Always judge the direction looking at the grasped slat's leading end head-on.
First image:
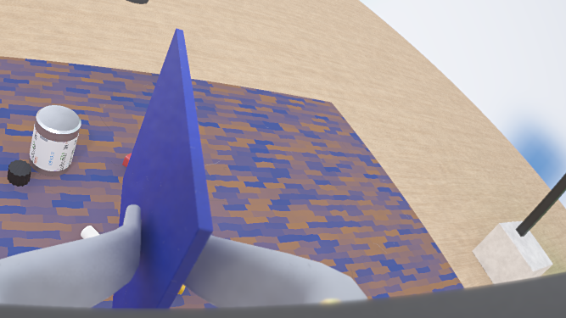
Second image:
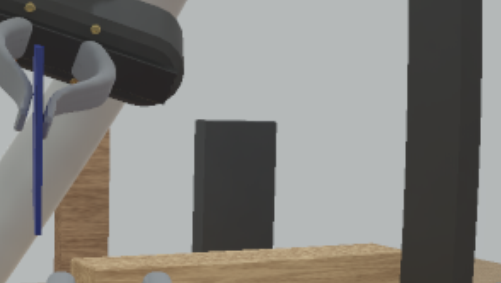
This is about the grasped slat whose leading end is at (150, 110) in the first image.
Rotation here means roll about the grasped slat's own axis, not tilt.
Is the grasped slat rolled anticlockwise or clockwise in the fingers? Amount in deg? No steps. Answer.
anticlockwise, 18°
